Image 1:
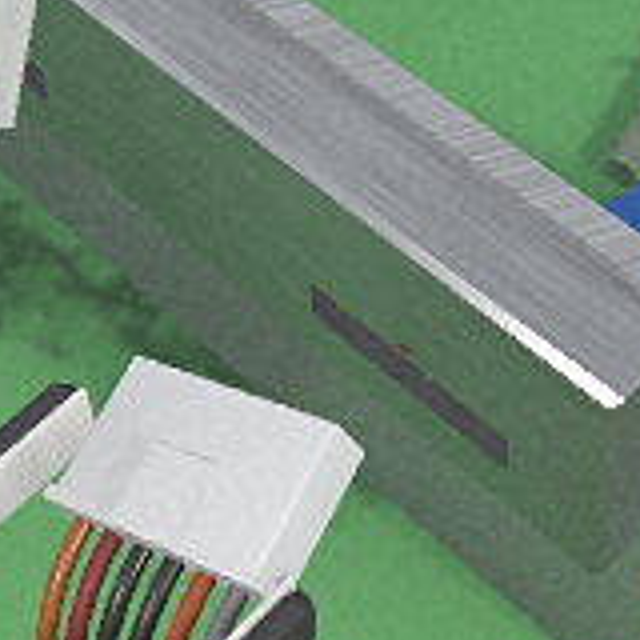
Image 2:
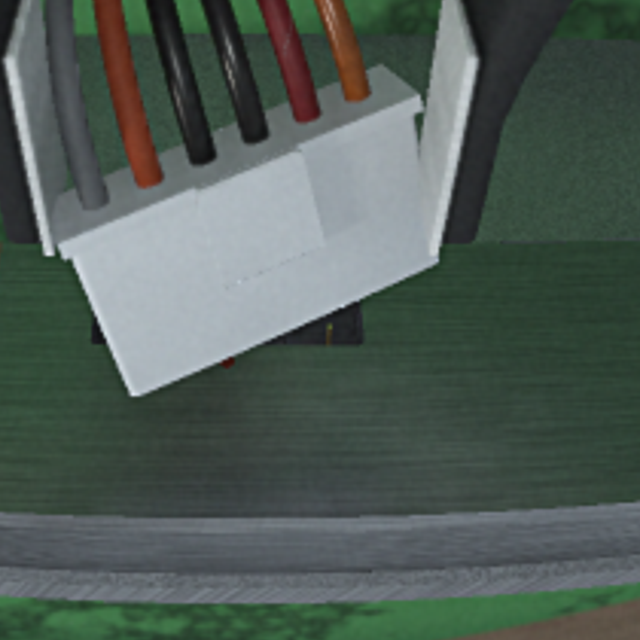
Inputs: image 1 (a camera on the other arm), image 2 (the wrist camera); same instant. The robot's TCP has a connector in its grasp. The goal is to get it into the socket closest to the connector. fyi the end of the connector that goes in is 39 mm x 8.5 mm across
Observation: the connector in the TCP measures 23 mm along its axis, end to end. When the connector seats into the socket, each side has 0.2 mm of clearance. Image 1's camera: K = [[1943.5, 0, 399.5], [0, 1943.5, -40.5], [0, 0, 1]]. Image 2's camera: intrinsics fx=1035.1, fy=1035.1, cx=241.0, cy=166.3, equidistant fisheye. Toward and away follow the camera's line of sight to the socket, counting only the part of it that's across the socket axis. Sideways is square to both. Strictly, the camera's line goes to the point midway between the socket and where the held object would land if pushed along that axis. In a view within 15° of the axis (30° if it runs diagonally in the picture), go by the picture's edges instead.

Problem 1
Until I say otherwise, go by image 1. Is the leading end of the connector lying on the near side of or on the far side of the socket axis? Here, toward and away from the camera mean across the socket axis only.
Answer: near side

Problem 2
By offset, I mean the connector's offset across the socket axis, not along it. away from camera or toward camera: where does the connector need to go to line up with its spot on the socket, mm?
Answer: away from camera, 13 mm

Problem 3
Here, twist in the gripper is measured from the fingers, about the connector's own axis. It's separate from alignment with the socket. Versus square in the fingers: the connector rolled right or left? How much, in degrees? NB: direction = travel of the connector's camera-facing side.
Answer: left, 21°

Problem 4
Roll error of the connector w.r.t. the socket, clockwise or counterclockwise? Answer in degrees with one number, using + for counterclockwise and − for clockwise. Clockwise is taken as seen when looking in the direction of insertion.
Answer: +22

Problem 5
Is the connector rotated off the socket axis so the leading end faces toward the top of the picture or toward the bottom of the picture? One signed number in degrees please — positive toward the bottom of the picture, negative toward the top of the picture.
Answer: -18
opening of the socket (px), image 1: x=406, y=374
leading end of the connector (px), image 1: x=246, y=401
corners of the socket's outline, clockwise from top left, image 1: x=309, y=282, x=508, y=439, x=507, y=470, x=312, y=314
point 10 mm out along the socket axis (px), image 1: x=359, y=419
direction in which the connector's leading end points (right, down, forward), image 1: [0.46, -0.78, 0.42]
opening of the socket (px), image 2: x=227, y=320
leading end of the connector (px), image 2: x=277, y=311
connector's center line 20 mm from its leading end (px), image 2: x=236, y=170
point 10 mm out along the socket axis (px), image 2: x=226, y=278
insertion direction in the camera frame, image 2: [0.00, 0.70, 0.71]
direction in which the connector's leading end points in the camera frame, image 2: [0.24, 0.82, 0.52]
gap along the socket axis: 25 mm
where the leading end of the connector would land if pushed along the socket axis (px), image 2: x=272, y=421
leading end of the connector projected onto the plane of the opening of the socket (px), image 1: x=372, y=286

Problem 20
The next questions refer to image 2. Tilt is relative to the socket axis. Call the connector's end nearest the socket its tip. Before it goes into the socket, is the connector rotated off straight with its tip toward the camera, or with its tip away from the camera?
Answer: It's rotated with its tip toward the camera.

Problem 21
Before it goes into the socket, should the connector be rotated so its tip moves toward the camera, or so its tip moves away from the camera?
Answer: It should be rotated so its tip moves away from the camera.
